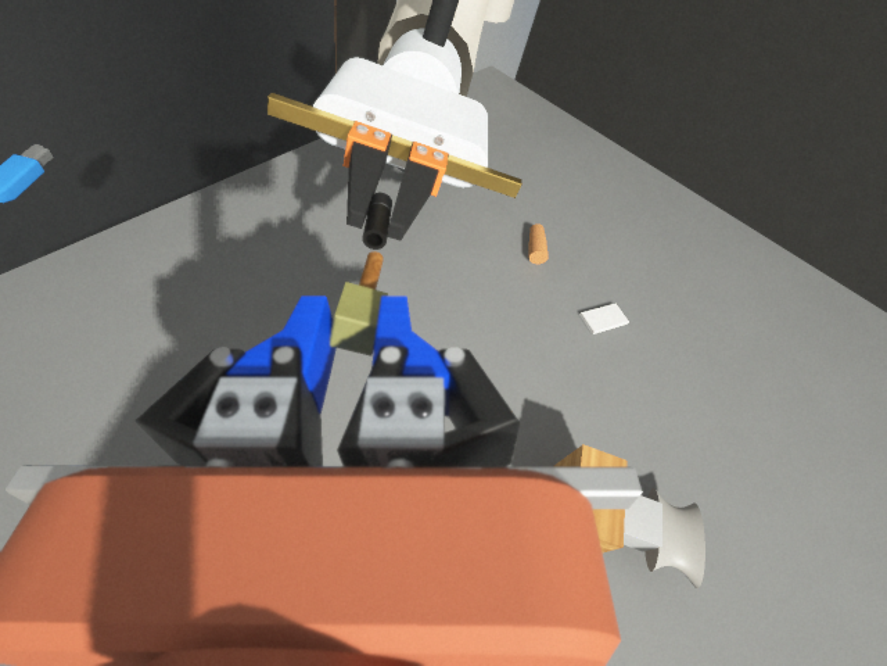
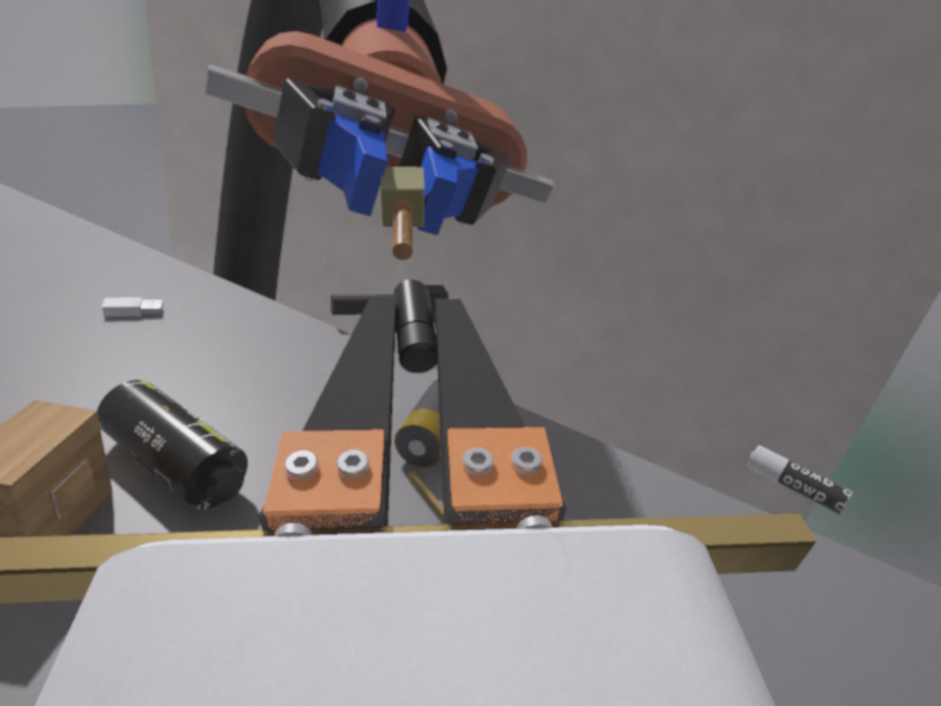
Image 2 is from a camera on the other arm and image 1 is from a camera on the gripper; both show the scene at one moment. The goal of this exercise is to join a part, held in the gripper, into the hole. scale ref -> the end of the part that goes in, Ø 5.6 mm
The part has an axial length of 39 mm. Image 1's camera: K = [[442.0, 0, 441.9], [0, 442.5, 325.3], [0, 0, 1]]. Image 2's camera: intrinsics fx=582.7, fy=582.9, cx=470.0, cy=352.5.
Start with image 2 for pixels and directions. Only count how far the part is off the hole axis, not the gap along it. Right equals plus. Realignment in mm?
0.8 mm
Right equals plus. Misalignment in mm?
-0.8 mm
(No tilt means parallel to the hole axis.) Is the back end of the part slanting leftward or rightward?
It slants rightward.
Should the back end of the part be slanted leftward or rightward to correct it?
It should be slanted leftward.
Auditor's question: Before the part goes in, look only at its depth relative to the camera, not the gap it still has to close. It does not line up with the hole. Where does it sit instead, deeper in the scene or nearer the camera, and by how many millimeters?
Nearer the camera, 4.2 mm
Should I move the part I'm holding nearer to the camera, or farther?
I should move it farther.
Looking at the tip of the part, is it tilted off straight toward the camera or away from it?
Away
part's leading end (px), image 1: [375, 258]
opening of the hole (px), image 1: [374, 240]
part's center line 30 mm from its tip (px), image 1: [359, 316]
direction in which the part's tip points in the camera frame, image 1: [0.05, -0.68, 0.73]
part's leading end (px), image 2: [402, 251]
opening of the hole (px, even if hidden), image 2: [411, 294]
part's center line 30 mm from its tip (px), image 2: [402, 198]
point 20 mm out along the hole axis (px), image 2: [406, 255]
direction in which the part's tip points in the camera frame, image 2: [0.08, 0.67, -0.74]
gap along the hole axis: 0.0151 m
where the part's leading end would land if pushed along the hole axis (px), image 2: [406, 281]
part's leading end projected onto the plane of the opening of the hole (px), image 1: [379, 232]
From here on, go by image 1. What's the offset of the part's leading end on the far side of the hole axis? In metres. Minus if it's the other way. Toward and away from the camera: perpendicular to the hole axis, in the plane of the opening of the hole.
-0.0040
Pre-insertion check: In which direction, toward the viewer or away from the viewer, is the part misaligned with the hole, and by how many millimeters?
Toward the viewer, 4.0 mm
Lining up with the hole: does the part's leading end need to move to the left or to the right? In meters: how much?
left, 0.0014 m
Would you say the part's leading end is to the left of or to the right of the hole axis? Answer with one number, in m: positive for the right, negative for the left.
+0.0014
